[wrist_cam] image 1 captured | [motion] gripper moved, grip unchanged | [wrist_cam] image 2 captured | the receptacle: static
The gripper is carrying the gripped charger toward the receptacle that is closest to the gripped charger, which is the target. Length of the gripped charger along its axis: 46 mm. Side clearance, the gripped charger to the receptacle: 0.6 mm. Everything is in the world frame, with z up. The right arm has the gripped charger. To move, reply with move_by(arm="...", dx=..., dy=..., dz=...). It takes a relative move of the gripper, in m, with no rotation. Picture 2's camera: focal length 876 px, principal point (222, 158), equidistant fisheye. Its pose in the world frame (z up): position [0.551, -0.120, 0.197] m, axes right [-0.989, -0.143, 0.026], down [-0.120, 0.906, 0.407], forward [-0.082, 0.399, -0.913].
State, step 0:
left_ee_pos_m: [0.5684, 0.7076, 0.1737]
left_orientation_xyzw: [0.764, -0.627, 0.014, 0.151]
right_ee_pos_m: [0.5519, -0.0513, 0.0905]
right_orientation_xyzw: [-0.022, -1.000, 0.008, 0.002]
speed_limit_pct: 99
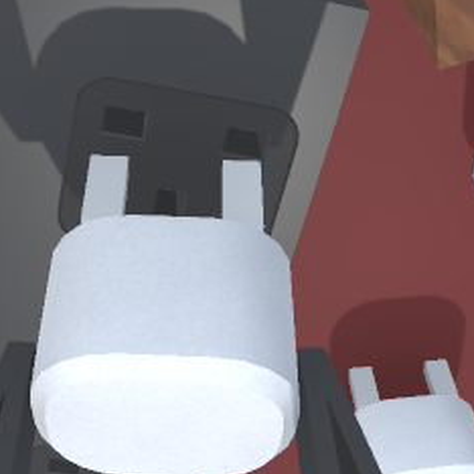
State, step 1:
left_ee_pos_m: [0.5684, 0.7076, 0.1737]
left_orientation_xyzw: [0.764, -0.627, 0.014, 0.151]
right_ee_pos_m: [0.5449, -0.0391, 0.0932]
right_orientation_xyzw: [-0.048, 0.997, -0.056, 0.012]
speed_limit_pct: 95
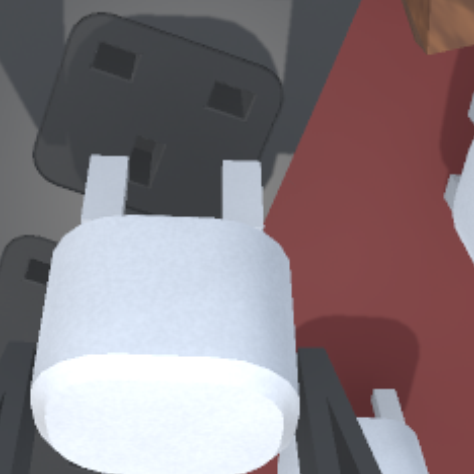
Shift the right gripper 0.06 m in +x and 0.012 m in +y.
move_by(arm="right", dx=0.0600, dy=0.0120, dz=0.0000)
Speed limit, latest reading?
95%
